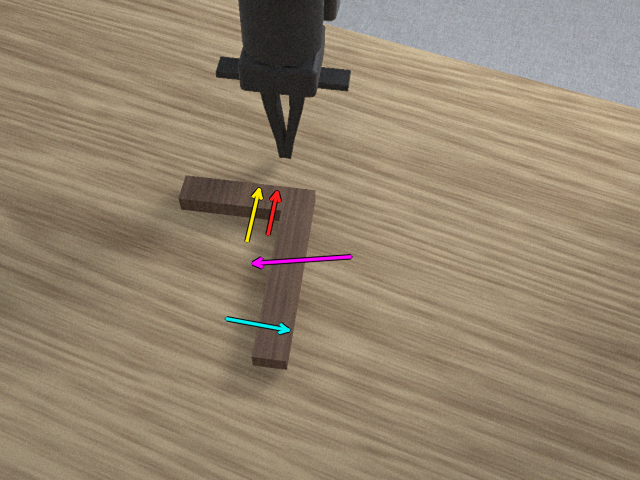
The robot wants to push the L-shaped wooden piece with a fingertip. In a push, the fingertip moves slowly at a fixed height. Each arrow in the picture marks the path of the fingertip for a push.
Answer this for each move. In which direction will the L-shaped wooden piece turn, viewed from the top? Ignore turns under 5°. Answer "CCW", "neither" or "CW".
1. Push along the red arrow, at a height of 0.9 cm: neither
